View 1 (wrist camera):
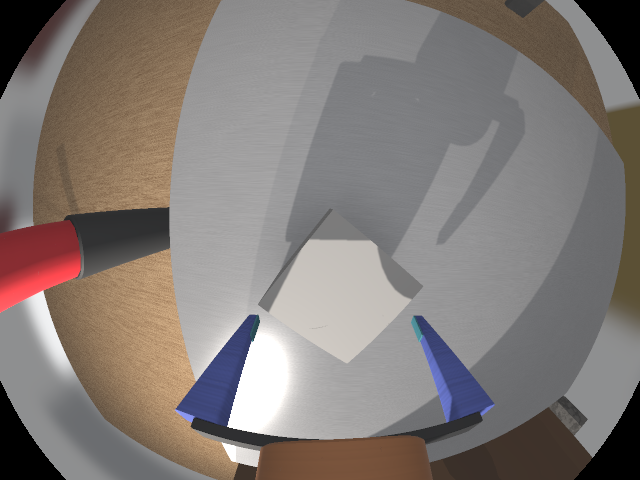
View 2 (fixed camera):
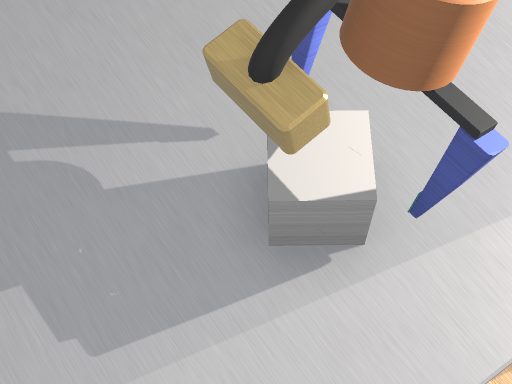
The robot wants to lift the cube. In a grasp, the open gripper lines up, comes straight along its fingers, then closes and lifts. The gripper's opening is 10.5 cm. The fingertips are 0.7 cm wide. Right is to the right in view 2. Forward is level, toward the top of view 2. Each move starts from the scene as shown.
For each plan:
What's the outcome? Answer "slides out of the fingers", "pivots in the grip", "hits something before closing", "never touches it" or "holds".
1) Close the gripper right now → slides out of the fingers
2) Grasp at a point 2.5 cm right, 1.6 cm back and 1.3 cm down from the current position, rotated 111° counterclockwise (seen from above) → slides out of the fingers
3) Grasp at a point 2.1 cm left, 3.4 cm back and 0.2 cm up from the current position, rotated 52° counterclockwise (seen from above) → holds
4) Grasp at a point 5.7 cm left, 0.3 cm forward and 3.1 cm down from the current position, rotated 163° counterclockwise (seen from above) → hits something before closing
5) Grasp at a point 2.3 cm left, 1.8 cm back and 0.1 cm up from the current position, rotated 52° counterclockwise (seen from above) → holds
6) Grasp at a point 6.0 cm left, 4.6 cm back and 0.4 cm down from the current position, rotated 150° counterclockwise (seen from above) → never touches it
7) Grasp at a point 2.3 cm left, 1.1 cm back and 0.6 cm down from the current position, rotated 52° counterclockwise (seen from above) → holds
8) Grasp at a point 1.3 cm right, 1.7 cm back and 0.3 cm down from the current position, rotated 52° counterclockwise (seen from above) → hits something before closing
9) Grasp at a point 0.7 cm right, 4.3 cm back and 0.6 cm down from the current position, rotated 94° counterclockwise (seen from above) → slides out of the fingers
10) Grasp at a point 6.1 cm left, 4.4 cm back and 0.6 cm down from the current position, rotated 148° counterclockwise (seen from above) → never touches it
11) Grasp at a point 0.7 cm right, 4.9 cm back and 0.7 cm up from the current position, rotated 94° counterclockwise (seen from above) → slides out of the fingers
